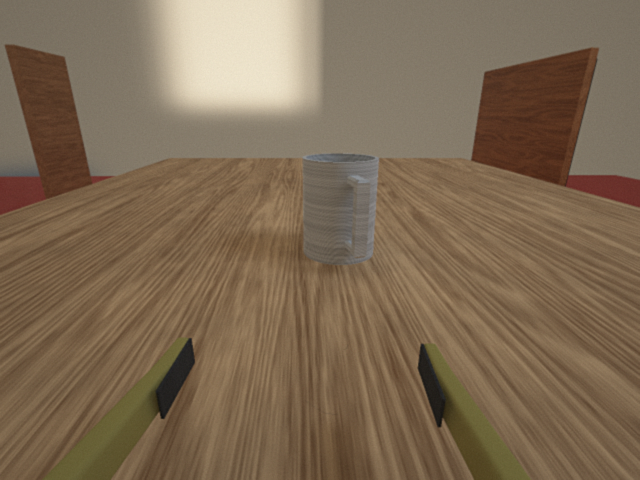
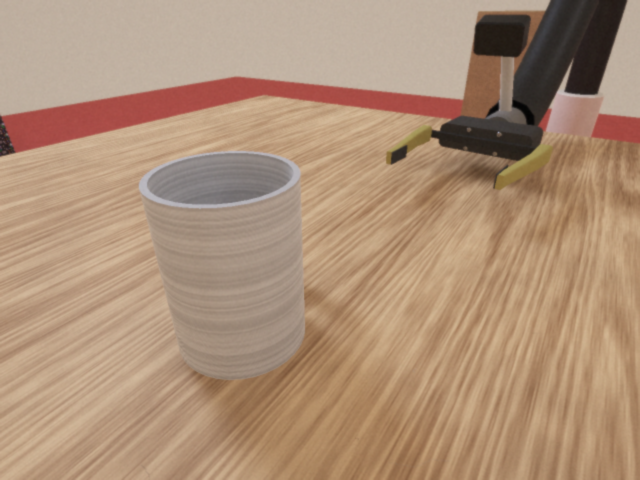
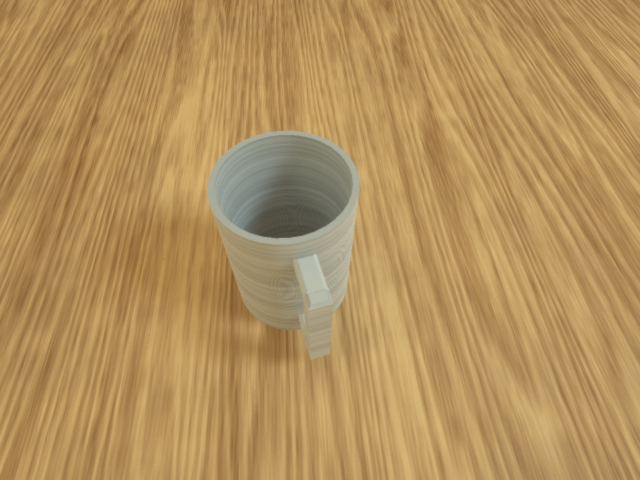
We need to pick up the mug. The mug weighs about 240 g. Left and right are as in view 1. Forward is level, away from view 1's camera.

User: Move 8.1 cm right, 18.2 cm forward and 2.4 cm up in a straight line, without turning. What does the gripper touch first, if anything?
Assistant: Nothing
